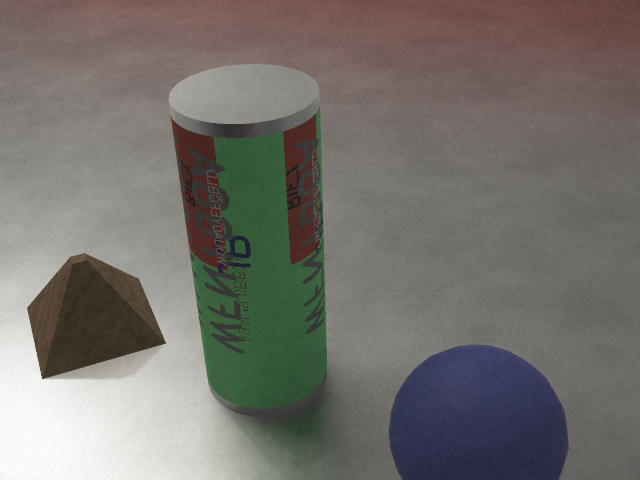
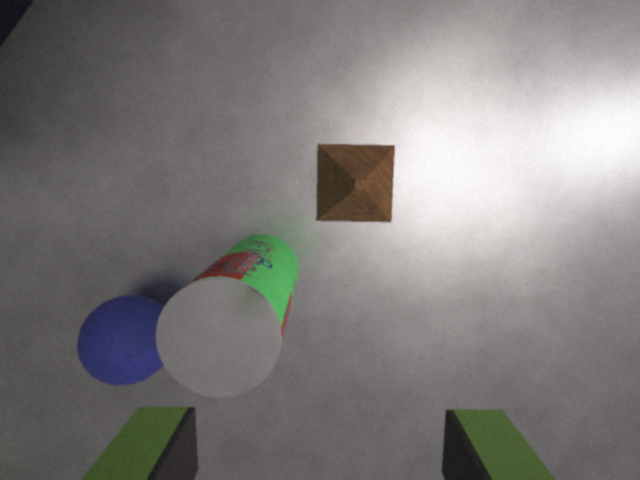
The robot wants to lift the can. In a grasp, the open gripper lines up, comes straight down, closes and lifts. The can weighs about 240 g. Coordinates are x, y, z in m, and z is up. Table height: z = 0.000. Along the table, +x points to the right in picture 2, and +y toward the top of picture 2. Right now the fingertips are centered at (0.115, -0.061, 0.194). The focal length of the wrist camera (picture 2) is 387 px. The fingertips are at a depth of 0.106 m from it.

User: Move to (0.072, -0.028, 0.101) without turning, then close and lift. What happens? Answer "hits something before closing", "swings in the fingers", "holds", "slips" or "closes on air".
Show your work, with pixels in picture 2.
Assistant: Open fingertips: (166, 253) and (301, 254)
Their height above the table: 0.101 m
Way in: clear.
The fingers overlap it by 0.033 m from their tips.
They meet a corner or a slope.
That's too steep for friction to hold.
Answer: slips

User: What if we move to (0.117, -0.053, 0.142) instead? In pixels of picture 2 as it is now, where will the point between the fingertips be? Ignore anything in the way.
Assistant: (325, 335)
